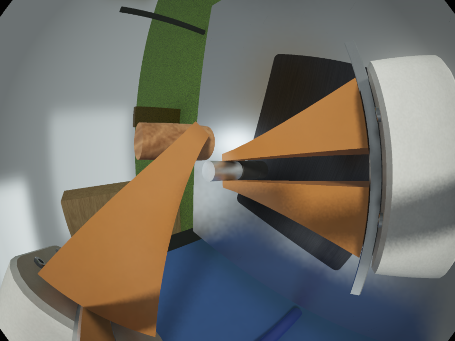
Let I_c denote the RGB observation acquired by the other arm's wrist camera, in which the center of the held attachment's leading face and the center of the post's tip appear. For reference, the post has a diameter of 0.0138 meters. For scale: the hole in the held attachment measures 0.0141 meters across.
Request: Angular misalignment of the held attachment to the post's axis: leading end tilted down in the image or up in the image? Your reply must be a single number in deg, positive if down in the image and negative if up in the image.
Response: -2

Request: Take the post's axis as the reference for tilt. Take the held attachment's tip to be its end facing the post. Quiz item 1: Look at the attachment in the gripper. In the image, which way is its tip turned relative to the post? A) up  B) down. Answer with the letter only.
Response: A

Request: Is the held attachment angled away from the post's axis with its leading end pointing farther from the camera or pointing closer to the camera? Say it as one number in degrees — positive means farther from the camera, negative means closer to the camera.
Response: 0

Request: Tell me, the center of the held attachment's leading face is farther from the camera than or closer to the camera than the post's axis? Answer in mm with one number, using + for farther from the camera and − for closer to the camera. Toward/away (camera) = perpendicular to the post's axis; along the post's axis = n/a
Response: +4.9

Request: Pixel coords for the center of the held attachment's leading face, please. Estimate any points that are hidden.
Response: (204, 143)

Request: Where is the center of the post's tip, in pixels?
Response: (208, 171)

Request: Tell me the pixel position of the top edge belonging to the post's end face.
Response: (208, 160)

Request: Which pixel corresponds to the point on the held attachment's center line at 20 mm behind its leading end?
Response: (177, 142)

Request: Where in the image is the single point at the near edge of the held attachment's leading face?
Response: (215, 142)

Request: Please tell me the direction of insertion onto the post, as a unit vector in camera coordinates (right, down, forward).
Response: [0.72, -0.03, 0.70]

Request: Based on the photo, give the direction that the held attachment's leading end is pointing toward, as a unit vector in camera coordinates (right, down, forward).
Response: [0.72, -0.06, 0.69]

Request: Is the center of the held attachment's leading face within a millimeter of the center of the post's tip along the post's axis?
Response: Yes

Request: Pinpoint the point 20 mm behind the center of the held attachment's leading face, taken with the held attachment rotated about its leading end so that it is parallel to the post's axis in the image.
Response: (177, 140)

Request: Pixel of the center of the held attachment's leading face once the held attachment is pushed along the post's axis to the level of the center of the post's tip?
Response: (205, 143)
